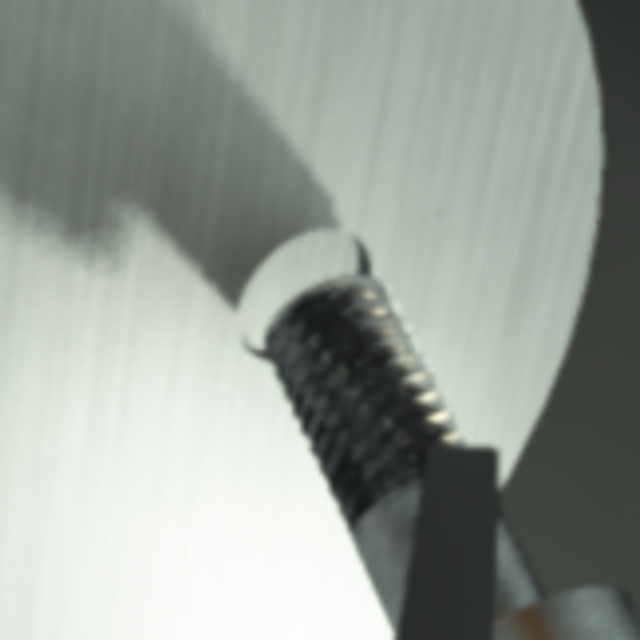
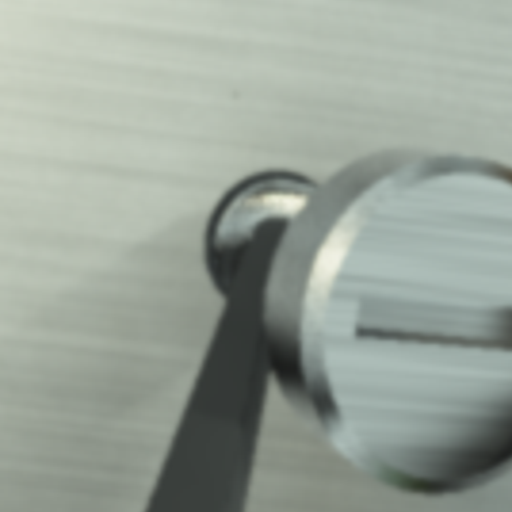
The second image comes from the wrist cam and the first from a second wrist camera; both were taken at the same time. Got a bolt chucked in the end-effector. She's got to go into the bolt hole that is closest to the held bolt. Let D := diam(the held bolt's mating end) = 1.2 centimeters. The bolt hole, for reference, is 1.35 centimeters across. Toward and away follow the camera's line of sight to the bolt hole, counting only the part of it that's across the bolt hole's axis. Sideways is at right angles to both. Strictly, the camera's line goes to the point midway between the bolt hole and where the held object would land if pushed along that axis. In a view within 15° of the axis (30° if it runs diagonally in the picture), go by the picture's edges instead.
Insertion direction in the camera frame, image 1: [-0.60, -0.40, 0.70]
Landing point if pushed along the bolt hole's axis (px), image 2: (273, 243)
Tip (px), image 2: (273, 243)

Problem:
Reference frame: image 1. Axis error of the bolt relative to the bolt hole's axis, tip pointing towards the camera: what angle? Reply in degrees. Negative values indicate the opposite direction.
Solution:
11

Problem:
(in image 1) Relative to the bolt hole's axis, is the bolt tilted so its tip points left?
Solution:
No

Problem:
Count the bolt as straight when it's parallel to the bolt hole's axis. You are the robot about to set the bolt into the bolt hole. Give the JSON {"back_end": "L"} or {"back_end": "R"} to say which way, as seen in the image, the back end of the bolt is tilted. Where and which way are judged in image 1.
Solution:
{"back_end": "L"}
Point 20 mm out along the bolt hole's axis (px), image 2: (271, 245)
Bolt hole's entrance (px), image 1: (305, 296)
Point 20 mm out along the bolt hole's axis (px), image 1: (436, 428)
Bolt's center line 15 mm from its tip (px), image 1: (395, 462)
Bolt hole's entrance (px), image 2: (274, 243)
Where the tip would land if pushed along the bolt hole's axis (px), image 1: (305, 295)
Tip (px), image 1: (325, 315)
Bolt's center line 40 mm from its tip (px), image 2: (440, 315)
